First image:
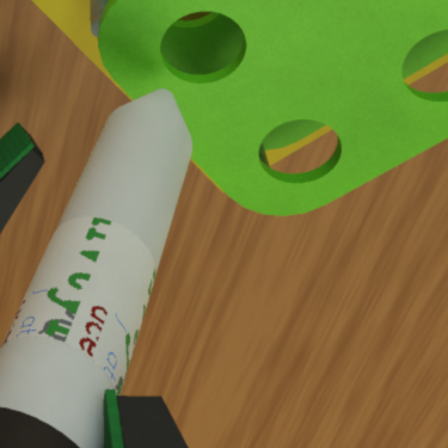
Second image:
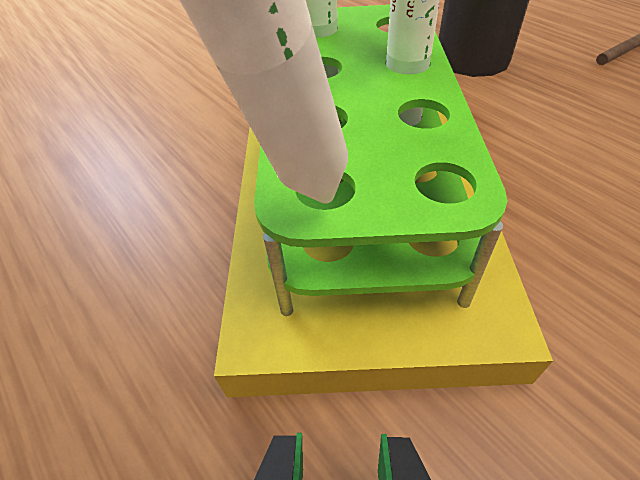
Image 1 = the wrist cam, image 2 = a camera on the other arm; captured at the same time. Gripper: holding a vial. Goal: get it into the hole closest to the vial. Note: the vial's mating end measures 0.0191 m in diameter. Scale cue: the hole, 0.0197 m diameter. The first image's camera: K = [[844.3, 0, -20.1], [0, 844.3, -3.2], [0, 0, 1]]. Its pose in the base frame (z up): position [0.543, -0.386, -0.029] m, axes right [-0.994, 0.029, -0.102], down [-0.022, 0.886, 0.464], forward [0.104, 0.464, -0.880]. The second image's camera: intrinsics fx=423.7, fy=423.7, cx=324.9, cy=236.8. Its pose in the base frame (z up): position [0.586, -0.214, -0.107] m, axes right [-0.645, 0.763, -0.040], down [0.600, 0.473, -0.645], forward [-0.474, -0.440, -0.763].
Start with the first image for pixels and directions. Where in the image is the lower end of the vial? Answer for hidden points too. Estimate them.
(163, 97)
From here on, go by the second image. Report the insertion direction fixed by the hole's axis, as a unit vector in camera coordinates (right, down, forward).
[0.04, 0.65, 0.76]
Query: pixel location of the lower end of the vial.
(326, 196)
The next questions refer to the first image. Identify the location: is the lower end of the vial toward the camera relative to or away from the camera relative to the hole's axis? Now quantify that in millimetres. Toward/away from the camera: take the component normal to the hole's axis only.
Away, 6.0 mm
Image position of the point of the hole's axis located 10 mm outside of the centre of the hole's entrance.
(208, 71)
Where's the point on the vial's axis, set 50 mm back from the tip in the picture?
(107, 243)
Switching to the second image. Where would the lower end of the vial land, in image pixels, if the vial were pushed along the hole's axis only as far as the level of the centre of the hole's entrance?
(327, 216)
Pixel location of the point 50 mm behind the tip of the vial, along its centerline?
(267, 55)
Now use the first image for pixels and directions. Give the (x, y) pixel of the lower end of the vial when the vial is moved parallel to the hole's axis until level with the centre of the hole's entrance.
(160, 77)
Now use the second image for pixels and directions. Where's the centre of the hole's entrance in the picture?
(325, 188)
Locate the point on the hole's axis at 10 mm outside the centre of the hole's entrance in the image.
(324, 164)
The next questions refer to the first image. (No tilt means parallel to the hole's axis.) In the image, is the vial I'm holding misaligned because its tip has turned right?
Yes
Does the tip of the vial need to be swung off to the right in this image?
No.
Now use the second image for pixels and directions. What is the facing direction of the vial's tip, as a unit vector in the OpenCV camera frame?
[0.22, 0.45, 0.86]
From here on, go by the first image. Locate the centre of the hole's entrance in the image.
(202, 48)
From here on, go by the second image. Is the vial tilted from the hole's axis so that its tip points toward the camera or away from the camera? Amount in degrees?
Away, 12°
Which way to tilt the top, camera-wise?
Away from the camera.
